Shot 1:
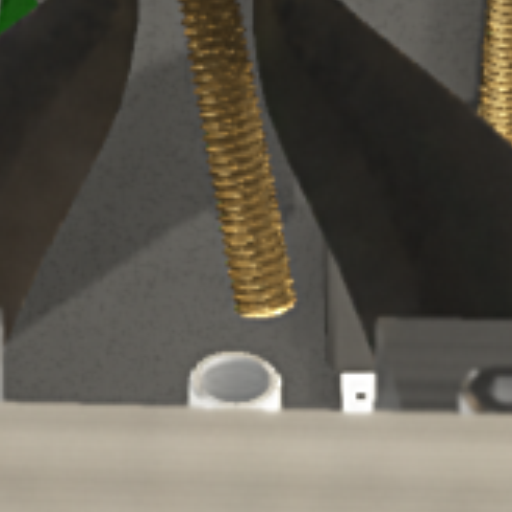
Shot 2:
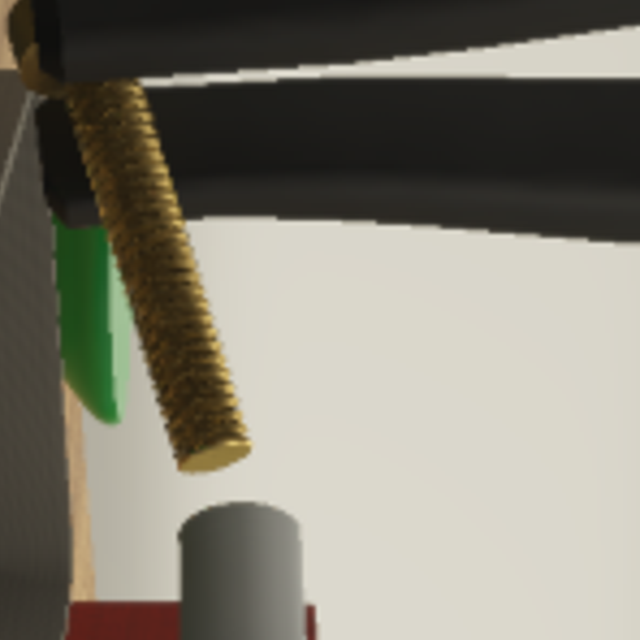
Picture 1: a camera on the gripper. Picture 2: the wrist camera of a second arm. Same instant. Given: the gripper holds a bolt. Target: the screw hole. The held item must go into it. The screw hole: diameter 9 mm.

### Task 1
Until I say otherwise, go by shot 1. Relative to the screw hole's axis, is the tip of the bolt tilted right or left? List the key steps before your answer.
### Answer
Tip at (265, 306)
30 mm back along its center line: (221, 70)
If it were straight, that would be at (275, 87)
The difference has a component of 55.3 px left
At about 8.4 px/mm, that's 55.3 / 8.4 = 6.6 mm
Its back end leans asin(6.6 / 30) = 13° that way, so its tip points right
Answer: Right

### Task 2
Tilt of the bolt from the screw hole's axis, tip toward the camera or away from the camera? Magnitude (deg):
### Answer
Toward, 16°

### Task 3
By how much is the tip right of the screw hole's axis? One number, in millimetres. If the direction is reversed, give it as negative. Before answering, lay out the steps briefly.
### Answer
Tip at (265, 306), screw hole at (234, 378)
Gap along the axis ≈ 9.6 mm
Pushed straight in, it lands at (262, 370)
Its miss has a component of 27.6 px right
Scale that way ≈ 7.93 px/mm
Offset = 27.6 / 7.93 = 3.5 mm
Answer: 3.5

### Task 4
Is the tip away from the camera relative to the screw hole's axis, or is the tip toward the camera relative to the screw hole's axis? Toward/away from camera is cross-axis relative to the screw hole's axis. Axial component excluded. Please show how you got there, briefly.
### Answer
Shot 1: tip at (265, 306), screw hole at (234, 378)
Shot 2: tip at (215, 459), screw hole at (239, 530)
Let g be the gap along the axis, d the offset away from shot 1's camera, and s the offset to the right in shot 1
s ≈ 3.5 mm
In shot 1 it looks 8.7 mm out along the axis: 0.78 g + 0.62 d - 0.01 s = 8.7
In shot 2 it looks -2.1 mm across the axis (right is positive): -1.0 d - 0.03 s = -2.1
Solving: g = 9.6 mm, d = 2.0 mm
Answer: Away
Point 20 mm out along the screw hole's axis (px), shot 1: (239, 241)
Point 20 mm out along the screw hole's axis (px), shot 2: (233, 347)
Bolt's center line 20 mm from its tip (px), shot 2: (158, 270)
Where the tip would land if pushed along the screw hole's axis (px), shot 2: (218, 548)

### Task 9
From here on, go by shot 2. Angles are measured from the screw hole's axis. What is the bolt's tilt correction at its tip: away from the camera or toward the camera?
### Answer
The tip needs 14° toward the camera.

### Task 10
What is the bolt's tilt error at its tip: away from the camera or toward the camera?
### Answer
The tip is off by 14° away from the camera.

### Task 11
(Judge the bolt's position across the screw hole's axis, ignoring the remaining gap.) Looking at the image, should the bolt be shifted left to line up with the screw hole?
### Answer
No

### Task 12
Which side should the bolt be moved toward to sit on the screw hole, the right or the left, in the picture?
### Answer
right

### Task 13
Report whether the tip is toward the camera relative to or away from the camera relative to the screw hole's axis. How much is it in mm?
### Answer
Away, 3.4 mm
